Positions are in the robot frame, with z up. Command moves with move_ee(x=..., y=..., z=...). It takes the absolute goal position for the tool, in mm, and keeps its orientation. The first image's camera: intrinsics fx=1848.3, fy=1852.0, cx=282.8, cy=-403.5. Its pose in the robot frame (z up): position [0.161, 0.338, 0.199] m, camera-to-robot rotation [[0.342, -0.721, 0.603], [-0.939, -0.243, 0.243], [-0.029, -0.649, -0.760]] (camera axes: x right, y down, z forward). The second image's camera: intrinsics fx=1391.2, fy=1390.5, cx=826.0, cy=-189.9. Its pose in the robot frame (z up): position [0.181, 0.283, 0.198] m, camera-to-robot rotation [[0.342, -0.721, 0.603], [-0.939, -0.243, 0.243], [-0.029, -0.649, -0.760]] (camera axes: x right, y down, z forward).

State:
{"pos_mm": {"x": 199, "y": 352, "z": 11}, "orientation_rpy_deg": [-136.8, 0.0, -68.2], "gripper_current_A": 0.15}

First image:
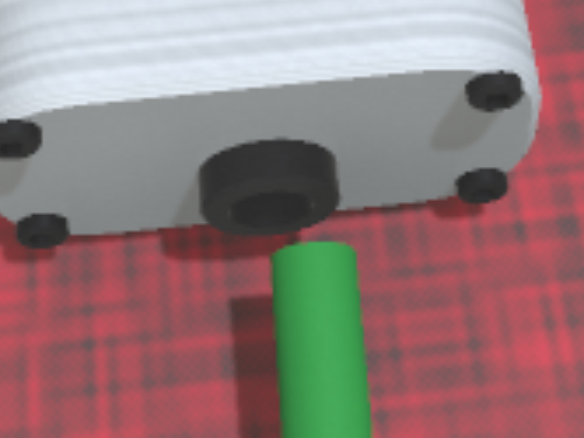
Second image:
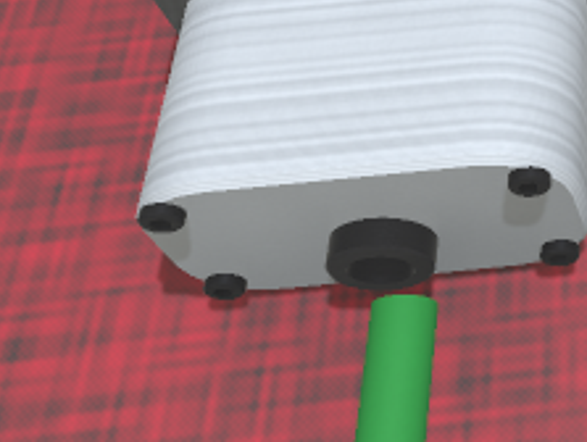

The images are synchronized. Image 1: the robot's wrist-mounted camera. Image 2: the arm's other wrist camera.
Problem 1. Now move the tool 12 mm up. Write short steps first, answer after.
Now at {"x": 199, "y": 352, "z": 11}
Move by {"x": 0, "y": 0, "z": 12}
x: 199 + 0 = 199
y: 352 + 0 = 352
z: 11 + 12 = 23
Final answer: move_ee(x=199, y=352, z=23)

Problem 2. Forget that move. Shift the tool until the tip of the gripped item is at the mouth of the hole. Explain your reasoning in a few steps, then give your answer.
Now at {"x": 199, "y": 352, "z": 11}
Move by {"x": 3, "y": 6, "z": 0}
x: 199 + 3 = 202
y: 352 + 6 = 358
z: 11 + 0 = 11
Final answer: move_ee(x=202, y=358, z=11)
